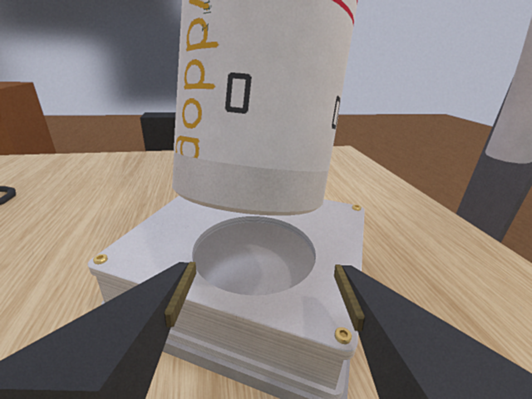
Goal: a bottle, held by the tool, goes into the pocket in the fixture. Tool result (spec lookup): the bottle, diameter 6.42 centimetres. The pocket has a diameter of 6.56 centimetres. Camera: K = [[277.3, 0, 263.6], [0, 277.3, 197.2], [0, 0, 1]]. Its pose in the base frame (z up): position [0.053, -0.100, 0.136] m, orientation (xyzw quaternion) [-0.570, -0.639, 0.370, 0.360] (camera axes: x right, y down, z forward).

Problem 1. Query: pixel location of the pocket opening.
[254, 248]

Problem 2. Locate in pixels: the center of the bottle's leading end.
[248, 195]

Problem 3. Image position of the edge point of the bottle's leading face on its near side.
[249, 214]

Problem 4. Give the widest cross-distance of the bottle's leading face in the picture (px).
141

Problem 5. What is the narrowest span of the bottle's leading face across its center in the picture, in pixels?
30

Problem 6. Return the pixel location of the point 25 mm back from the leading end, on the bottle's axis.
[255, 137]

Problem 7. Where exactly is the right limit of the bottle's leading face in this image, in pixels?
[315, 203]

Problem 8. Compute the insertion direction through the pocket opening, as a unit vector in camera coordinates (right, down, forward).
[-0.04, 0.88, 0.47]

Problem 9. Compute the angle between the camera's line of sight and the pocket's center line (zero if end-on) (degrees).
52

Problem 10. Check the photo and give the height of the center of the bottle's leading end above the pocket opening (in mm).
37.6

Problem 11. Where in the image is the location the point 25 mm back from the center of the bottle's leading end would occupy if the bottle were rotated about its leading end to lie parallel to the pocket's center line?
[249, 139]

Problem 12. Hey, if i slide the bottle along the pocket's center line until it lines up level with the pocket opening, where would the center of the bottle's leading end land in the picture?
[247, 261]

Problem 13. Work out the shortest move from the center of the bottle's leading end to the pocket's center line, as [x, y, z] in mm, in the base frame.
[-11.5, 2.0, 0.0]

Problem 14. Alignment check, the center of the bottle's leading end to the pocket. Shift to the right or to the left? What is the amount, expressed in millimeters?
3.4 mm right

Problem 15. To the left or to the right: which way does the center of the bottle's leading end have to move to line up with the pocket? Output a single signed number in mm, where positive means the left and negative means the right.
-3.4

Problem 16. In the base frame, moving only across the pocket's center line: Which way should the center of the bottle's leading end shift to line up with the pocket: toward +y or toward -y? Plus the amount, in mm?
2.0 mm +y

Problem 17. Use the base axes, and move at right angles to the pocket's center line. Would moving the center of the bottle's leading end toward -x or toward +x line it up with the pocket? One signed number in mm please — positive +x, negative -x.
-11.5

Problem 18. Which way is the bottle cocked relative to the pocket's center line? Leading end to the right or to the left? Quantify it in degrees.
5 degrees left

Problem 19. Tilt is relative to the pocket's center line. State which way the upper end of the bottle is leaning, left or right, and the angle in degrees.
Right, 5 degrees

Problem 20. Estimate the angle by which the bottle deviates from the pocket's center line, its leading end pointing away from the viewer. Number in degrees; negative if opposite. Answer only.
-16

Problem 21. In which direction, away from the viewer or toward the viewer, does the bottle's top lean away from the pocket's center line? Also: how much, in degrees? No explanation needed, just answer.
16 degrees away

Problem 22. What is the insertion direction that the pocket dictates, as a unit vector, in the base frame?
[0.00, 0.00, -1.00]

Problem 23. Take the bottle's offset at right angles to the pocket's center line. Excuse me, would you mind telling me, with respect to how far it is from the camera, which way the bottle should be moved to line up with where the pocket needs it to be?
Farther from the camera

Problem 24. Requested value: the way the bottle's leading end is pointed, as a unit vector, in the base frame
[0.28, -0.06, -0.96]
